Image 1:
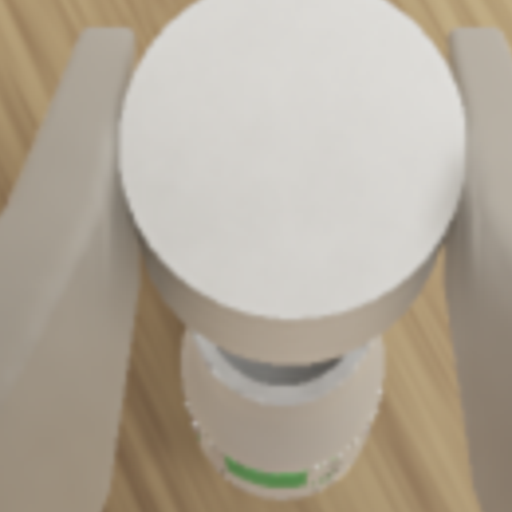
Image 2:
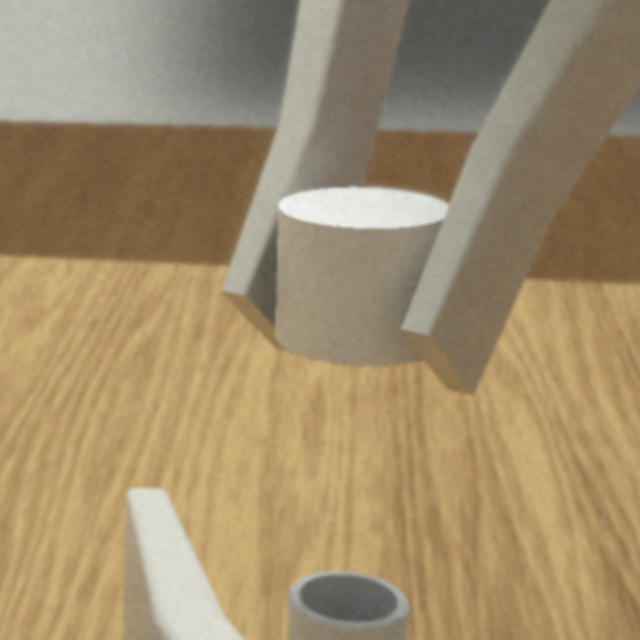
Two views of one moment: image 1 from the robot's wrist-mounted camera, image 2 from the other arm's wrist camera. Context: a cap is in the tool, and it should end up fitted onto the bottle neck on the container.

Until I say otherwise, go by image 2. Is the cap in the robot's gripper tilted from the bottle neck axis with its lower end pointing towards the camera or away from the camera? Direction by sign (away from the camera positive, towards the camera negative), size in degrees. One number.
0
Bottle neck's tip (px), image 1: (283, 305)
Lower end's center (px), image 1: (289, 205)
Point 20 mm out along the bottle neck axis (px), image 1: (283, 264)
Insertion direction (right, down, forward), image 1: [-0.01, 0.43, 0.90]
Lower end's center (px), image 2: (358, 339)
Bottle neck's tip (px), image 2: (348, 597)
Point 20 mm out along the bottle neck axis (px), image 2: (354, 475)
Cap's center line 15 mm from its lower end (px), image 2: (362, 238)
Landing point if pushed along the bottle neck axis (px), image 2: (344, 597)
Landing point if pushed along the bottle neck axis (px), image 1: (287, 302)
